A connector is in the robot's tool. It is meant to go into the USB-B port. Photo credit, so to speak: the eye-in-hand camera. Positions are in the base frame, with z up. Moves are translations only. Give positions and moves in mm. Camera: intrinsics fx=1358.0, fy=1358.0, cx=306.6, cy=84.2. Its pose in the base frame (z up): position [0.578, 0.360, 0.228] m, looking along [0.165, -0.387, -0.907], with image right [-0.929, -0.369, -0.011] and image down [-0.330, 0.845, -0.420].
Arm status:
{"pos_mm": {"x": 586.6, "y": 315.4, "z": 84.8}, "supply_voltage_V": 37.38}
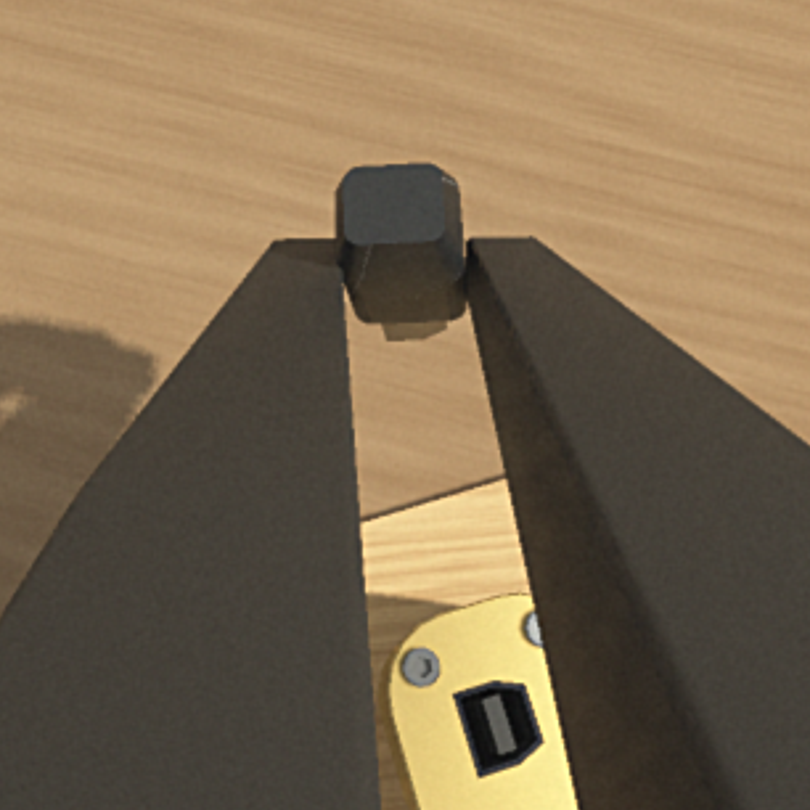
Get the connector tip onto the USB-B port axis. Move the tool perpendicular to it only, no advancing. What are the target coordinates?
{"x": 559.9, "y": 353.7, "z": 84.8}
